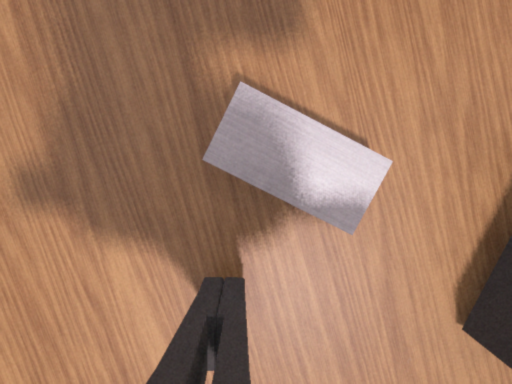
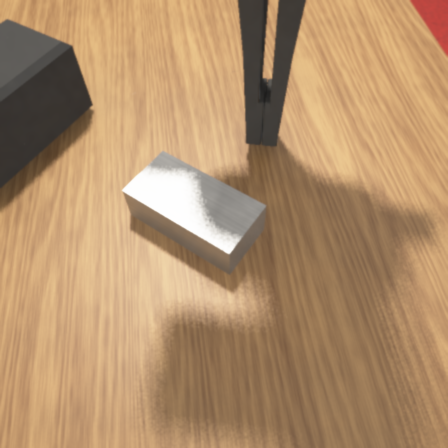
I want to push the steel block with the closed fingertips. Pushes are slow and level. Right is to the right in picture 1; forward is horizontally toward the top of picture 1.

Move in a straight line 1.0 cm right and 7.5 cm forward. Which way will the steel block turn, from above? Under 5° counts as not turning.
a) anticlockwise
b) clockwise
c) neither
b

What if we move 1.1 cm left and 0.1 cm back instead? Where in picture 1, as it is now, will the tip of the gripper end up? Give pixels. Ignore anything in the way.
(195, 303)
